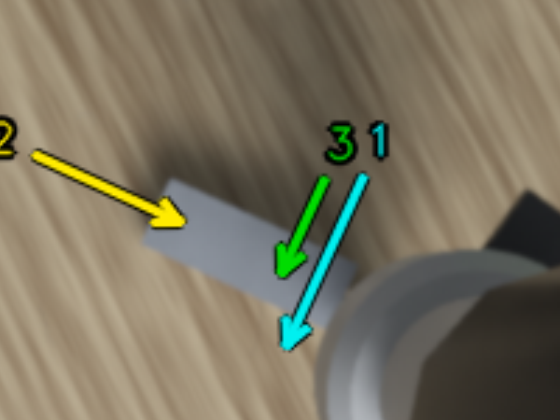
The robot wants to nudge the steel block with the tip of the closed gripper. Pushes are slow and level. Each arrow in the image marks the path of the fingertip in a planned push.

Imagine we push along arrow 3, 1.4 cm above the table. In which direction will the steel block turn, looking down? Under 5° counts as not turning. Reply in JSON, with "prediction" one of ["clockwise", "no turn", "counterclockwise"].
{"prediction": "clockwise"}
